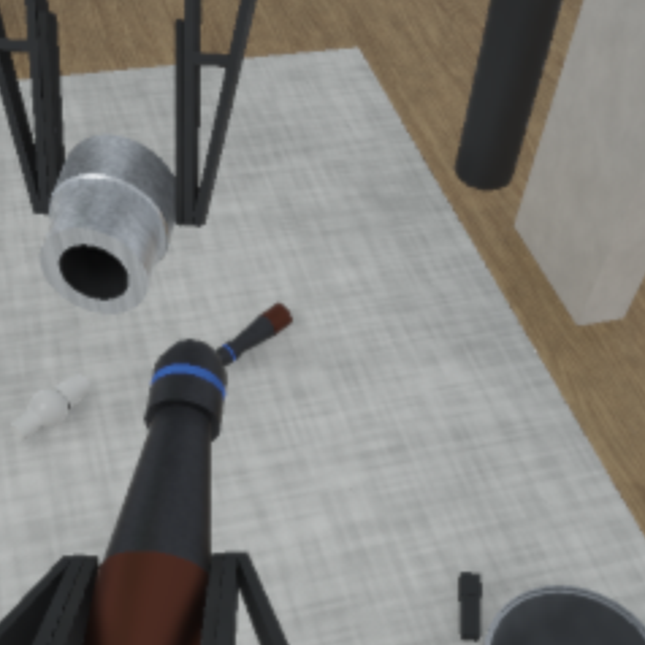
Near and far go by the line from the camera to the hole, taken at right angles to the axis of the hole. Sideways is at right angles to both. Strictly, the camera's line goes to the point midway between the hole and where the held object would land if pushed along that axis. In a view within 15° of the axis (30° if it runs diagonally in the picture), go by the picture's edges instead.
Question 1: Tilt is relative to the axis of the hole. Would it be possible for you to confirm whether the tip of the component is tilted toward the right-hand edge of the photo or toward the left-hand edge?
It is tilted toward the left-hand edge.

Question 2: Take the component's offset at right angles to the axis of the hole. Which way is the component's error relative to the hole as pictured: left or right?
Right

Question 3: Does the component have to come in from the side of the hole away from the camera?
No

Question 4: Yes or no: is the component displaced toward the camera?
Yes
